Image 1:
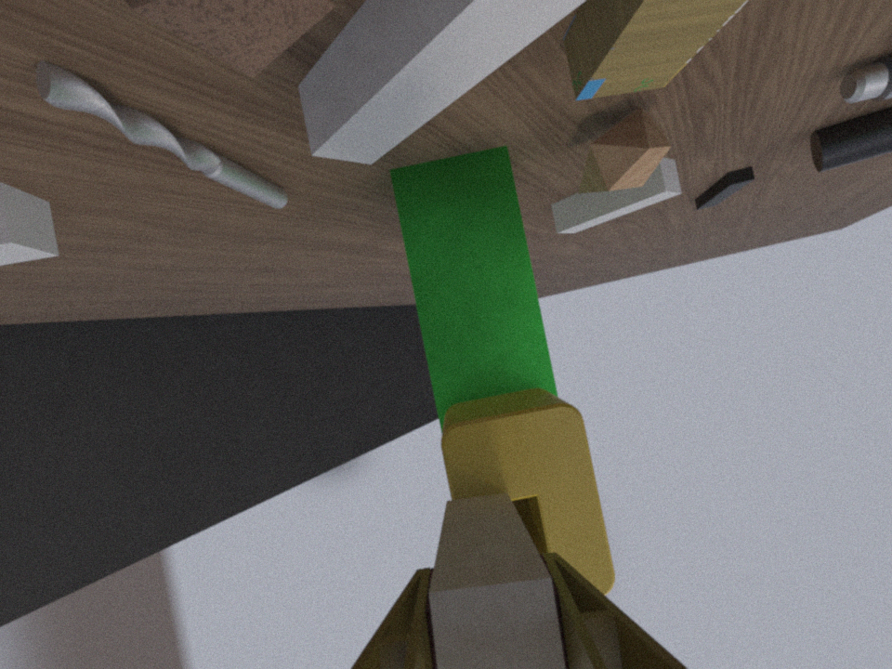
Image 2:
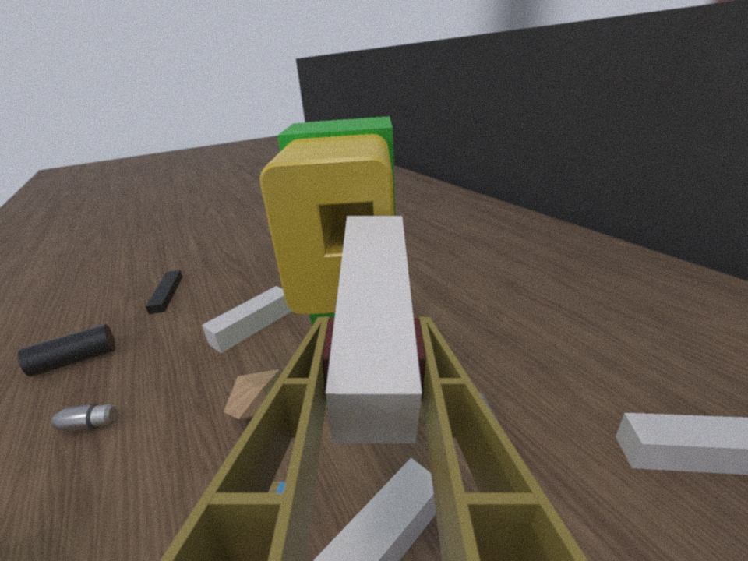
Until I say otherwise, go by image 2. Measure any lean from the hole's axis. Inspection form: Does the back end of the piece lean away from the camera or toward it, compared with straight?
The back end leans 9° away from the camera.
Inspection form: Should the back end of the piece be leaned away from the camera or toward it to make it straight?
The back end should be leaned 9° toward the camera.
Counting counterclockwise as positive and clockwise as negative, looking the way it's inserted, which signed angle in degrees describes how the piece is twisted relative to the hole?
-4°
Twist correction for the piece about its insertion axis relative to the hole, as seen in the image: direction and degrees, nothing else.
counterclockwise 4°
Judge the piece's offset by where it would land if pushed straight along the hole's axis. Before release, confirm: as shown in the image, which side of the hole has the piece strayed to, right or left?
Right
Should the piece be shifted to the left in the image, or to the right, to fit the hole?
It should be shifted to the left.
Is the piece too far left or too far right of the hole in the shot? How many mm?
Right, 12 mm
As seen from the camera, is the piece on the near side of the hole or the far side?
far
